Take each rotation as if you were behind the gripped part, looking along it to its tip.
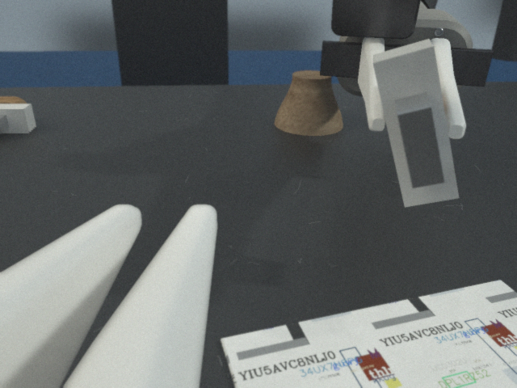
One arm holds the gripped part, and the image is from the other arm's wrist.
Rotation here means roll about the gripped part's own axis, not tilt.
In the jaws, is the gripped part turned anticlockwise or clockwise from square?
clockwise
